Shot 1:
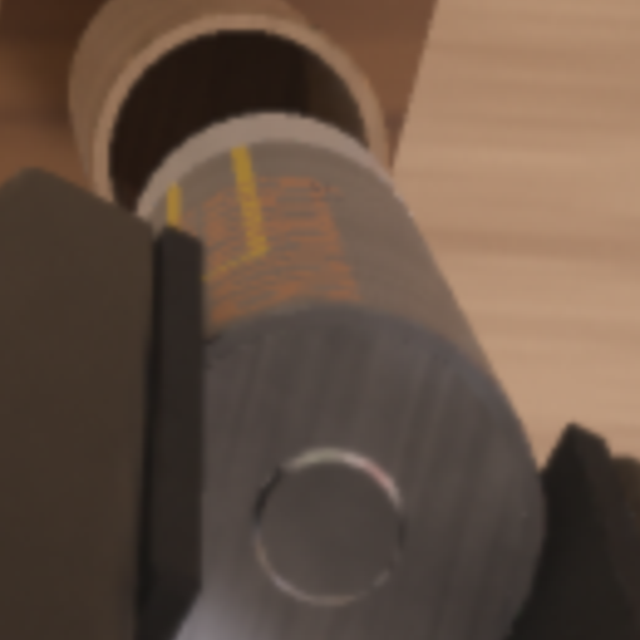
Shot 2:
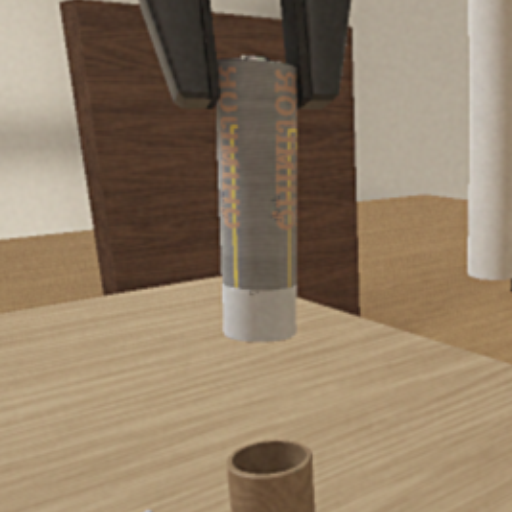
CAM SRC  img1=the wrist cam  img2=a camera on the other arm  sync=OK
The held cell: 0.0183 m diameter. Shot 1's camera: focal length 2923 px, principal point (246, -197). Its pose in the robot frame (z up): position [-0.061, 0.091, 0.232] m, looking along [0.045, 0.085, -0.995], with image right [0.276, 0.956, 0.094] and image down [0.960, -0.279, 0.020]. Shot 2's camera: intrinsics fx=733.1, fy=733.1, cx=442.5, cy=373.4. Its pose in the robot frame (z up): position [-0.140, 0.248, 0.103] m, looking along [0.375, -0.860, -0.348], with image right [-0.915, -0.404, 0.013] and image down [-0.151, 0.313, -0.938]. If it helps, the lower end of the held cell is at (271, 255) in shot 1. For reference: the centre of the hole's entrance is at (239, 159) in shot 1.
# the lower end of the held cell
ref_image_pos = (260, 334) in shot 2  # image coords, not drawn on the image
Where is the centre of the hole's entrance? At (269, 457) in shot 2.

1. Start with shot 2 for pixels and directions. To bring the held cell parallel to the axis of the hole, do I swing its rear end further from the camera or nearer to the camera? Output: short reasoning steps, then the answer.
If it were straight, the held cell would be seen about 73° from end-on
It's seen about 75° from end-on
Its rear end leans 75 - 73 = 2° further from the camera, so its tip points nearer to the camera
Final answer: nearer

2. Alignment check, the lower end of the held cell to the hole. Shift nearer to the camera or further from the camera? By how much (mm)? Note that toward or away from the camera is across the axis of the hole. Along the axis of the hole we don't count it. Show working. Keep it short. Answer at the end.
Tip at (260, 334), hole at (269, 457)
Gap along the axis ≈ 34.6 mm
Pushed straight in, it lands at (270, 454)
Its miss has a component of 2.7 px further from the camera
Scale that way ≈ 1.61 px/mm
Offset = 2.7 / 1.61 = 1.7 mm
Final answer: nearer, 1.7 mm
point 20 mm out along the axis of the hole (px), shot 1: (265, 200)
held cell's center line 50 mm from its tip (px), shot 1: (310, 437)
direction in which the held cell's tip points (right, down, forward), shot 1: [-0.03, -0.02, 1.00]
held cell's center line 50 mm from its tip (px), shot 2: (257, 130)
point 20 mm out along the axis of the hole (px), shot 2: (264, 388)
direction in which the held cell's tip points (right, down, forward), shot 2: [-0.06, 0.95, 0.30]
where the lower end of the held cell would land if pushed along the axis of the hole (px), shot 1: (224, 175)
